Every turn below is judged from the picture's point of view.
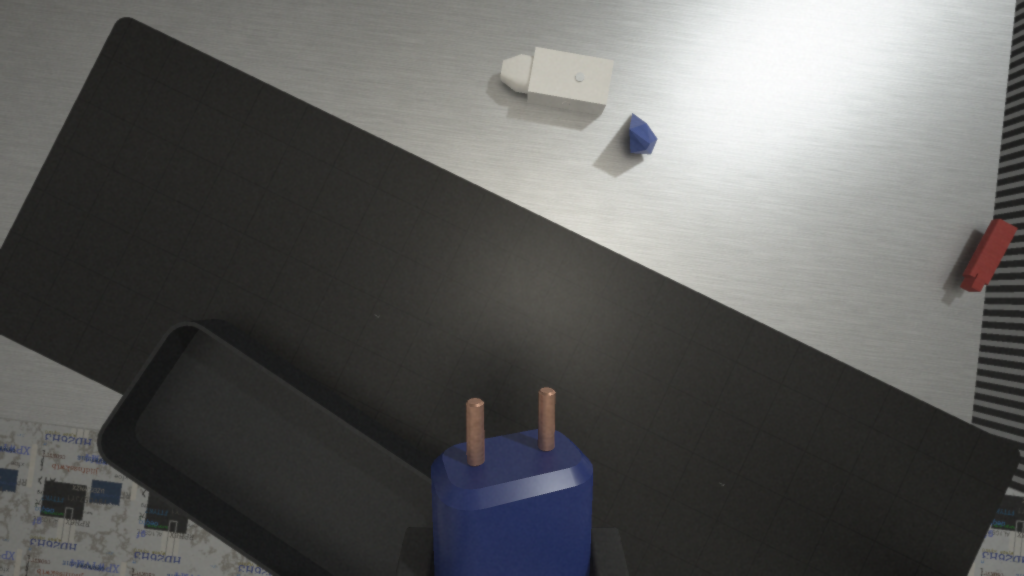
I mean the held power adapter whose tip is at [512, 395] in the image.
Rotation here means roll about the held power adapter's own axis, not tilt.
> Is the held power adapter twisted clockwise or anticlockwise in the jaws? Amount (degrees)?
20° anticlockwise

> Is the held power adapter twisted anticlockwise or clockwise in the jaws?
Anticlockwise
